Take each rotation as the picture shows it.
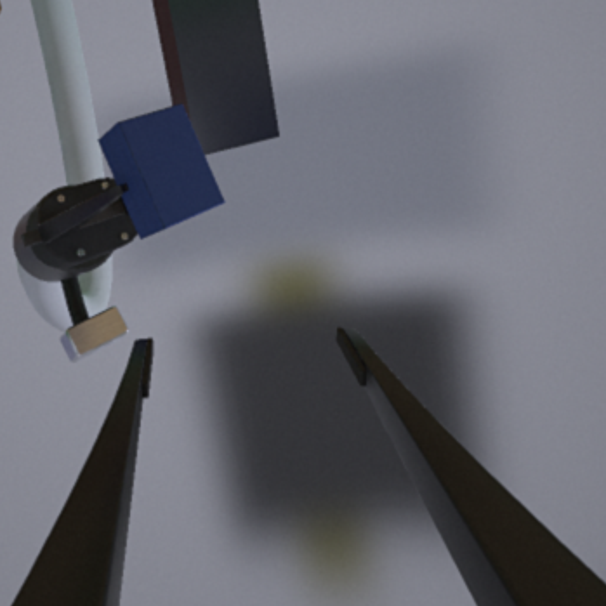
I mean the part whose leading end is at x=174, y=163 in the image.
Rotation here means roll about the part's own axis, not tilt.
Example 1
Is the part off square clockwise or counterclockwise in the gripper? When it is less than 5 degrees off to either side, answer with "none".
none
